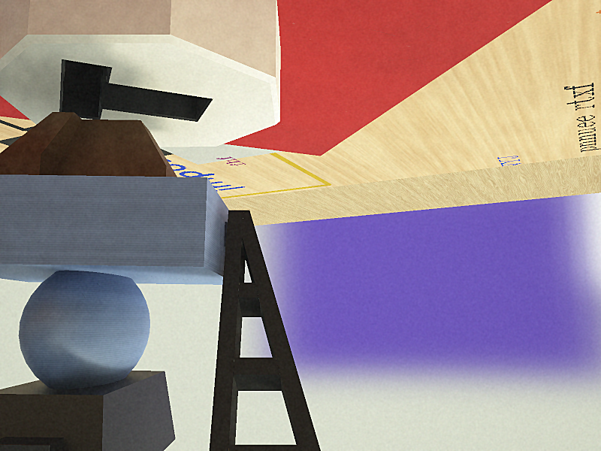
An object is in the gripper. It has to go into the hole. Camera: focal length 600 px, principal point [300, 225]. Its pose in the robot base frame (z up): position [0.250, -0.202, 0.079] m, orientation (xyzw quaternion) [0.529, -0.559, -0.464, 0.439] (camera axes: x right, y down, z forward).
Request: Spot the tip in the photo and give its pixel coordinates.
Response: [106, 125]
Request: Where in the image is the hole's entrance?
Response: [135, 101]
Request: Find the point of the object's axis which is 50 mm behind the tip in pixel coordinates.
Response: [92, 352]
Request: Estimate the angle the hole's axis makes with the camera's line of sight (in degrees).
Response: 68 deg
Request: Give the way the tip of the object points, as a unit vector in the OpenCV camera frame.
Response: [0.01, -0.99, 0.15]
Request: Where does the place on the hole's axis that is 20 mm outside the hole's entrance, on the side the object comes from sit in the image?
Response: [131, 185]
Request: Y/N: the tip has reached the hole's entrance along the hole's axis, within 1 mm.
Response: No
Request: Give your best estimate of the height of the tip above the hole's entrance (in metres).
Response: 0.007 m
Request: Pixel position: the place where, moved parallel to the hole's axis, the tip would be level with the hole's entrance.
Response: [108, 97]
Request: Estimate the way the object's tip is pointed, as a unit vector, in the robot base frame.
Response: [0.03, -0.02, -1.00]
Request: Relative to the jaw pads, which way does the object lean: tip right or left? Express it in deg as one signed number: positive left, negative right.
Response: -1
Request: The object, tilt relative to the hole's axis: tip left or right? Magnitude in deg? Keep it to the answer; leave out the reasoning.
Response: 0 deg
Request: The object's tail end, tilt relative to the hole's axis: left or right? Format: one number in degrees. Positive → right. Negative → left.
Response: 0
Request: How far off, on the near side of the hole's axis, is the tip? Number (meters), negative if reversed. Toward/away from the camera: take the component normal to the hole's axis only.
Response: 0.000
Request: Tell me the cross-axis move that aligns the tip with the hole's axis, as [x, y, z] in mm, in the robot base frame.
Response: [-2.4, -5.5, 0.0]
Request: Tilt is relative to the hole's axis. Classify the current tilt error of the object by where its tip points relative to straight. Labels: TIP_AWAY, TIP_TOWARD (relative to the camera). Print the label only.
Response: TIP_TOWARD
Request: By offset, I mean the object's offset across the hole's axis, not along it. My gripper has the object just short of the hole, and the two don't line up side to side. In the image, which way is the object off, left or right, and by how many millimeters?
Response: Left, 6 mm
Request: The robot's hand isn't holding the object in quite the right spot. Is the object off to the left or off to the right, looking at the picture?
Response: It's off to the left.
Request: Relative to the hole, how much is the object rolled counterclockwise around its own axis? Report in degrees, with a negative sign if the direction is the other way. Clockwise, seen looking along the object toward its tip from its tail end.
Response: 22
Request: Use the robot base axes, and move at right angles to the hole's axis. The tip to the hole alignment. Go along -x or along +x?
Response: -x
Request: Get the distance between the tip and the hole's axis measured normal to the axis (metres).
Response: 0.006 m
